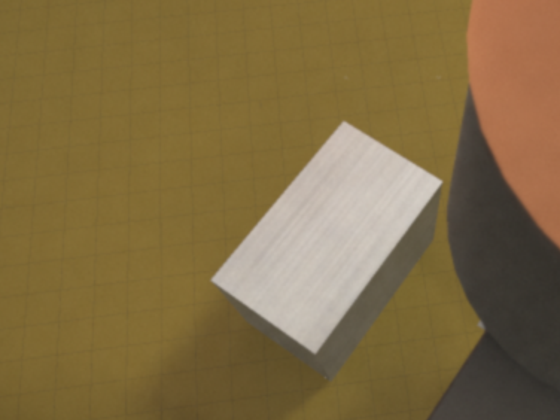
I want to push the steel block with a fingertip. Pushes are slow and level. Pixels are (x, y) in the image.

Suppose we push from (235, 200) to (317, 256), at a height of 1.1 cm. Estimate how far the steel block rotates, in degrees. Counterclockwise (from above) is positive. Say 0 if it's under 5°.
0

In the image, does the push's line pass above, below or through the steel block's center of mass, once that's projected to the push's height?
Through it

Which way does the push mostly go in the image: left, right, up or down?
right
